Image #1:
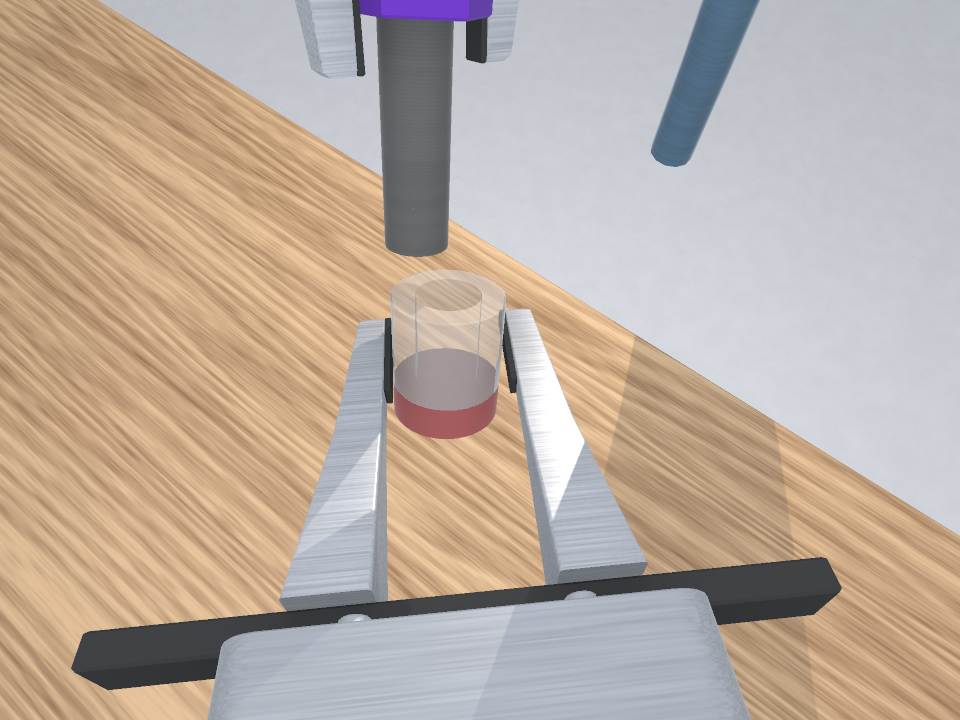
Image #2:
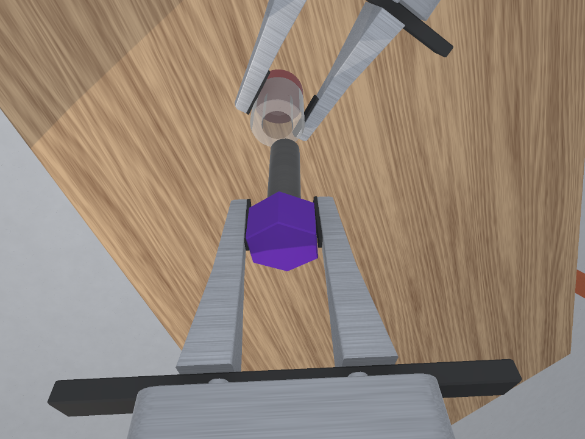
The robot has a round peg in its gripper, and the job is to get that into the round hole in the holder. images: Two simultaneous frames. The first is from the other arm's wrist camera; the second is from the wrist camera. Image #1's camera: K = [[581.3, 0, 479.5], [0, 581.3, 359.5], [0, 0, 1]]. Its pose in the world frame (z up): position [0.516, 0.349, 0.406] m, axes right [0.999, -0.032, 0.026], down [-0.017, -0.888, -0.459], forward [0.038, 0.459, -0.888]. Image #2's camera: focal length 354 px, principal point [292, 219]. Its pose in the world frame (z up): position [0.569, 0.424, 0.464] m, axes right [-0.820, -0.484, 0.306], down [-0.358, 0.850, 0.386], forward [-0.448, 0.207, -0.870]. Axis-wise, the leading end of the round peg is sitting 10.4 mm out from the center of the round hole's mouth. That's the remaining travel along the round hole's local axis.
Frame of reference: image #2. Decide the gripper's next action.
Move the round peg 4.1 mm to the left and 7.5 mm toward the viewer. Then guide it straight in.
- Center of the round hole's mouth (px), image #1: [448, 294]
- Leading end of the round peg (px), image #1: [416, 243]
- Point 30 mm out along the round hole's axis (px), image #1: [452, 162]
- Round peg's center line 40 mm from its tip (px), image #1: [415, 42]
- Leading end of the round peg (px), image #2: [285, 151]
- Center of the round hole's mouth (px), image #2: [277, 125]
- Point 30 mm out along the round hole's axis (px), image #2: [275, 163]
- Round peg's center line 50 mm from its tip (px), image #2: [283, 227]
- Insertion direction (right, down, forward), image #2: [0.00, -0.72, 0.69]
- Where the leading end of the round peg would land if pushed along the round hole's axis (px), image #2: [285, 138]
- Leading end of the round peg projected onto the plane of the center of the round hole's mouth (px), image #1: [416, 284]
